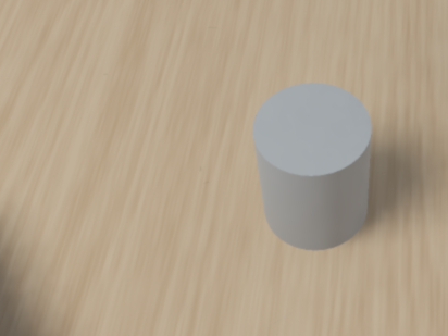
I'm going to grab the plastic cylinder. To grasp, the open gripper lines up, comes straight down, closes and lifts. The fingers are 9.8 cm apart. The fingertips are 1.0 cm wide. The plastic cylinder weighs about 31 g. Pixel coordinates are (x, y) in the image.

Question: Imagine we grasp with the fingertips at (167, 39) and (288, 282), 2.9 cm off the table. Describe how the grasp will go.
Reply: The fingers miss it, and close on air.
